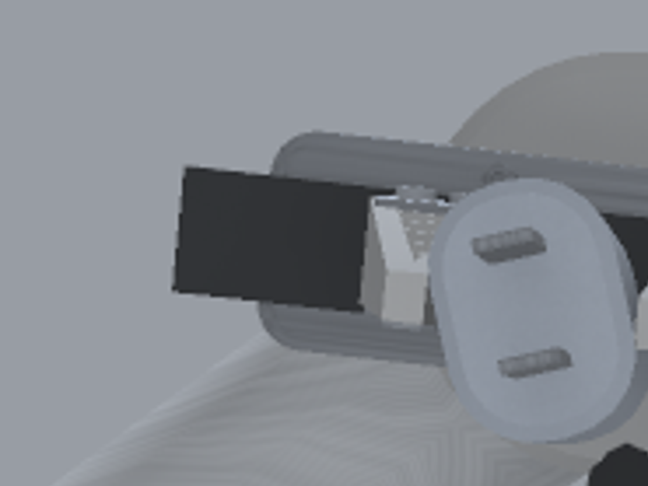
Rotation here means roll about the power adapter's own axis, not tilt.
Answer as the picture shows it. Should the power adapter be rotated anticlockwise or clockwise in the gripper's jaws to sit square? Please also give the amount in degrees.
Clockwise, 19°

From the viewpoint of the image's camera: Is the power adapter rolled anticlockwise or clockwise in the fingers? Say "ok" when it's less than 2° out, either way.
Anticlockwise

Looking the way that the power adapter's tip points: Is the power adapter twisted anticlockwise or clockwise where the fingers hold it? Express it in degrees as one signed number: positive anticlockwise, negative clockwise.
-19
